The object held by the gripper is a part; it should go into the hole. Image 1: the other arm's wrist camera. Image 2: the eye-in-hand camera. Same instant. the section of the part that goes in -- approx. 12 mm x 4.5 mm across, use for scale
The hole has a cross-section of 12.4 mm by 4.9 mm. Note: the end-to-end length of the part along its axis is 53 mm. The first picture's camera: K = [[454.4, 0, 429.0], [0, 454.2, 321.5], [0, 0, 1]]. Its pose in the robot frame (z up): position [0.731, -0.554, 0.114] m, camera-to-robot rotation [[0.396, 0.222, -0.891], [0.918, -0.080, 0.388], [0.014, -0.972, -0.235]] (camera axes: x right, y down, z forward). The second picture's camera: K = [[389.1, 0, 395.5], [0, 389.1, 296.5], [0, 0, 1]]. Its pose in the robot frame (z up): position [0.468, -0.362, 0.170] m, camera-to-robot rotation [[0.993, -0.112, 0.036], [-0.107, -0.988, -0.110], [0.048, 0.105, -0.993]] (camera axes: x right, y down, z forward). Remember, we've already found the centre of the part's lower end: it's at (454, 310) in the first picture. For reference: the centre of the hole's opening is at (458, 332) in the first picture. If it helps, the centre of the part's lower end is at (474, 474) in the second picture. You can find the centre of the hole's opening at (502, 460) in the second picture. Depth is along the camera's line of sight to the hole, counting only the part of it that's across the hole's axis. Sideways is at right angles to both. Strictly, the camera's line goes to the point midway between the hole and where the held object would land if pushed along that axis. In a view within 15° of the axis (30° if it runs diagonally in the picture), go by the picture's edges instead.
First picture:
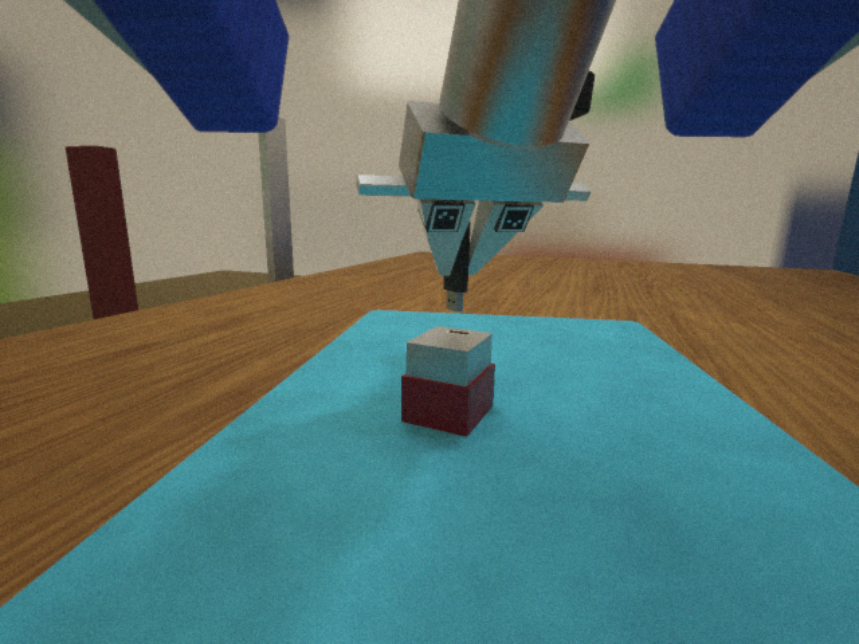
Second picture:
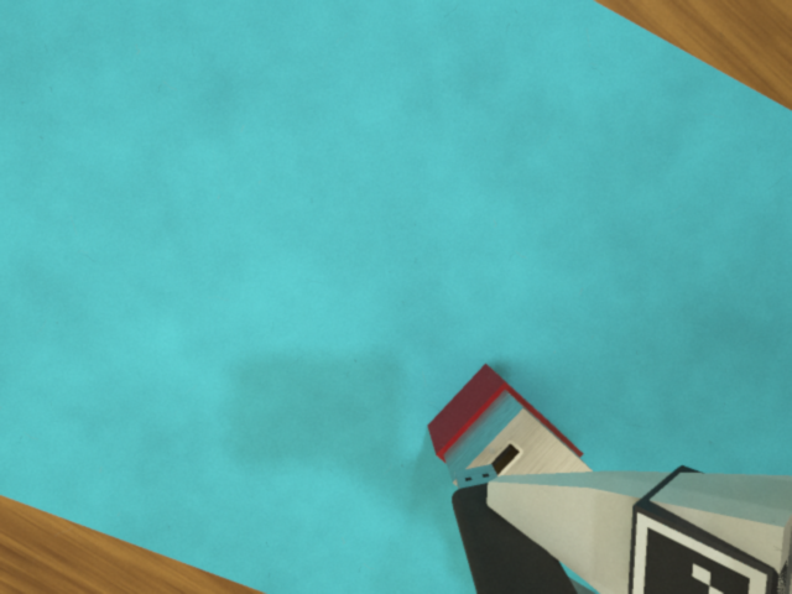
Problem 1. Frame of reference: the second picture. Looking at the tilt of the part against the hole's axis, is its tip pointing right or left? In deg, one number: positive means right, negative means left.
0
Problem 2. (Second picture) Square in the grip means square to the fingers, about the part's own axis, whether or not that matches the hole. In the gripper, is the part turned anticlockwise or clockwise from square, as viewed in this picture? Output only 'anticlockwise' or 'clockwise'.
anticlockwise
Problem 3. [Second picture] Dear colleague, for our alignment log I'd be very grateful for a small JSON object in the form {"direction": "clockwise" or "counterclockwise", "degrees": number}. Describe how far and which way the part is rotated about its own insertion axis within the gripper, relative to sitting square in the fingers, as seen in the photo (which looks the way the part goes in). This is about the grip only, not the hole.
{"direction": "counterclockwise", "degrees": 11}
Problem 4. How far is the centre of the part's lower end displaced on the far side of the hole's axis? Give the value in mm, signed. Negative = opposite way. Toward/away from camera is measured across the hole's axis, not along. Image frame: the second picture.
-7.3
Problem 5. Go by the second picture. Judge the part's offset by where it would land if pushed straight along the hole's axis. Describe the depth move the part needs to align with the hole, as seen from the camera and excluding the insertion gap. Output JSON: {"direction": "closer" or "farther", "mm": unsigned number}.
{"direction": "farther", "mm": 7.3}
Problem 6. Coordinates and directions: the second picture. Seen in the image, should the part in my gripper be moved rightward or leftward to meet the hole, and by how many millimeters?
Rightward, 10.4 mm
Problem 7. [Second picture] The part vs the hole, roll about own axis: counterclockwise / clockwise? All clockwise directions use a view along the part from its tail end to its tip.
Clockwise
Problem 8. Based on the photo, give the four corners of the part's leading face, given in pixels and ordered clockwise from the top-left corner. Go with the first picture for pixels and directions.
(446, 308), (452, 308), (462, 311), (456, 312)
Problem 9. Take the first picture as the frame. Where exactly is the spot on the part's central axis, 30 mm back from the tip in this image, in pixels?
(456, 260)
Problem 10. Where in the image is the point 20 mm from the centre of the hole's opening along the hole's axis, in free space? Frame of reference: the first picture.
(459, 298)
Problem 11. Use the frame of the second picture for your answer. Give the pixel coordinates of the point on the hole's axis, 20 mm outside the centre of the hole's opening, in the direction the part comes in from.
(524, 496)
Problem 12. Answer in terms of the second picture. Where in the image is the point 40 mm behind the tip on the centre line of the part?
(517, 576)
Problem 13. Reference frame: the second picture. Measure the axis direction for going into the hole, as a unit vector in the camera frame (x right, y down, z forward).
[-0.05, -0.10, 0.99]
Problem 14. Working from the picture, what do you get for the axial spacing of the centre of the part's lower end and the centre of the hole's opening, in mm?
10.5 mm
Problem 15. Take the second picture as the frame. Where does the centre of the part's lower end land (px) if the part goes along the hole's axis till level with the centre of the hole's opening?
(466, 456)
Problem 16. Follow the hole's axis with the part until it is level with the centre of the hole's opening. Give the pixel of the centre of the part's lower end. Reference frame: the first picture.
(453, 327)
